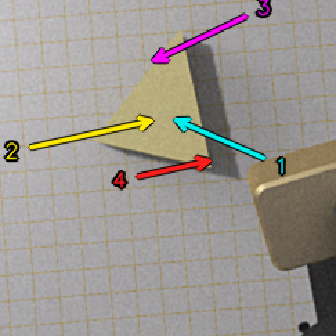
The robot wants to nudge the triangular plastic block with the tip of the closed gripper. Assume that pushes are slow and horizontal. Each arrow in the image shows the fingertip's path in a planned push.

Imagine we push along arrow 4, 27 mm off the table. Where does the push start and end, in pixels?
From [138, 176] to [208, 161]

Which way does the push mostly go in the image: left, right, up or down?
right

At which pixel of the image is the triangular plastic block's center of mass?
[163, 114]

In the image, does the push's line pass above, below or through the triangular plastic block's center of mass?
Below it

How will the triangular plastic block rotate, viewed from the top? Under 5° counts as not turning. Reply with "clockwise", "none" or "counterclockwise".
counterclockwise
